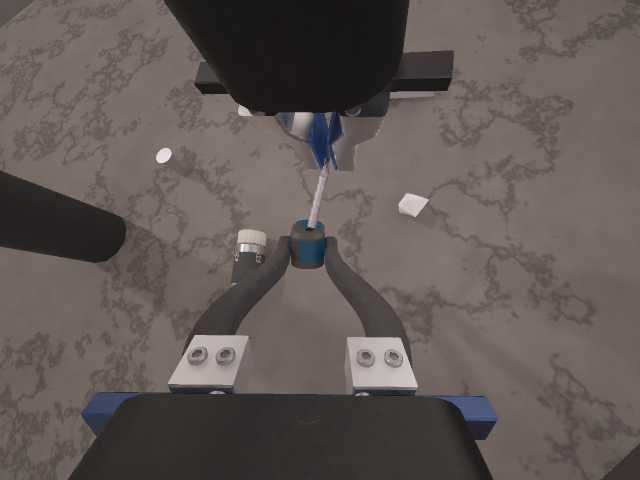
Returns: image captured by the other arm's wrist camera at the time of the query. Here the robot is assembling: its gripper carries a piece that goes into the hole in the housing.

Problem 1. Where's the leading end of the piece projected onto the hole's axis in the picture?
(309, 228)

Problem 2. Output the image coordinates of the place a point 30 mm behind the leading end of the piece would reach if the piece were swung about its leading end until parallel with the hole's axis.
(311, 173)

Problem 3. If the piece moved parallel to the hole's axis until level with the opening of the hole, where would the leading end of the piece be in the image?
(311, 229)

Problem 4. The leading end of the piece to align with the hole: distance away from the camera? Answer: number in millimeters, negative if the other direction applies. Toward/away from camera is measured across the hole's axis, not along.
-1.0

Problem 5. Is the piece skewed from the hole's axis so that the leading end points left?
Yes

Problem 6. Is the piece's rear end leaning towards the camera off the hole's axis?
No

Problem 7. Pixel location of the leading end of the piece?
(311, 227)

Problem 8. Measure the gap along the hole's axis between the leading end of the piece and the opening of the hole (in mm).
0.8 mm

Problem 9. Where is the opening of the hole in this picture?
(309, 229)
